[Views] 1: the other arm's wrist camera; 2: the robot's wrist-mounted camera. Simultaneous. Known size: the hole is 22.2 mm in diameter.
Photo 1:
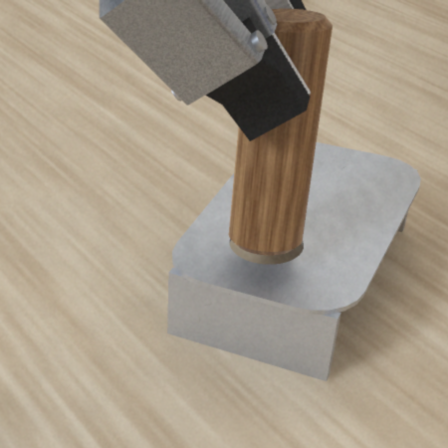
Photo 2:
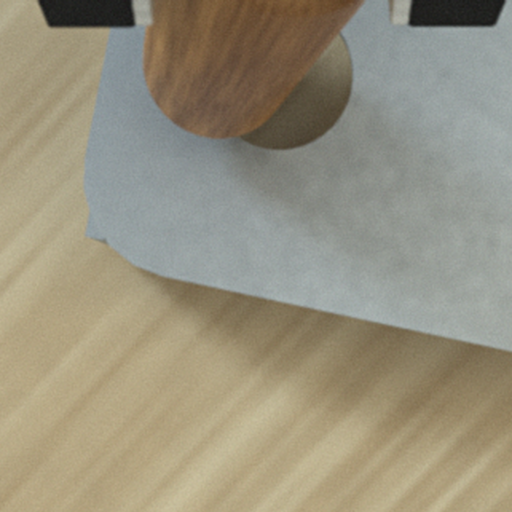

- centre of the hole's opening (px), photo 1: (266,243)
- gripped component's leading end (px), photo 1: (264,242)
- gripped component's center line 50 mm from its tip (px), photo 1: (285,64)
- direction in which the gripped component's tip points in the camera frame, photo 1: [-0.01, 0.84, 0.55]
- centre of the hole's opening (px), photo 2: (279,75)
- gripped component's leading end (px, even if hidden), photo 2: (215,66)
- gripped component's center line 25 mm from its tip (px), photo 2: (238,14)
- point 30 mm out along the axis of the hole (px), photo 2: (281,15)
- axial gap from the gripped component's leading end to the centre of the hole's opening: 0.0063 m
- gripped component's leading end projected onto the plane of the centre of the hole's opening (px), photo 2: (218,77)
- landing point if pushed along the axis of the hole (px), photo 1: (262,260)
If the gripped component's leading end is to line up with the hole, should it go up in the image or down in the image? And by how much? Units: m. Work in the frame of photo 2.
up, 0.0003 m
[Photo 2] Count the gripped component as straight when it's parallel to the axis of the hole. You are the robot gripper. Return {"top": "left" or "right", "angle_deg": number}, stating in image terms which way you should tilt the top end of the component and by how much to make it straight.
{"top": "left", "angle_deg": 9}
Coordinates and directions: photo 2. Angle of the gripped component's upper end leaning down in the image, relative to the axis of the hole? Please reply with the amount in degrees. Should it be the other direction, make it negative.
0
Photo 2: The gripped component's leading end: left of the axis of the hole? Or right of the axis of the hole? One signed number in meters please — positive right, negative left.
-0.0093
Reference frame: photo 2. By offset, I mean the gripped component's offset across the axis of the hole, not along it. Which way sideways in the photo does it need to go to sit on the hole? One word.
right
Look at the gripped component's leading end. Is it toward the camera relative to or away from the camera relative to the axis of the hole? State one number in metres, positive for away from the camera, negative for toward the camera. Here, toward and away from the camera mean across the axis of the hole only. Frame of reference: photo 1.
-0.0093
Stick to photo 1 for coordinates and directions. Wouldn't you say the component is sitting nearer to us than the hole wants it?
Yes
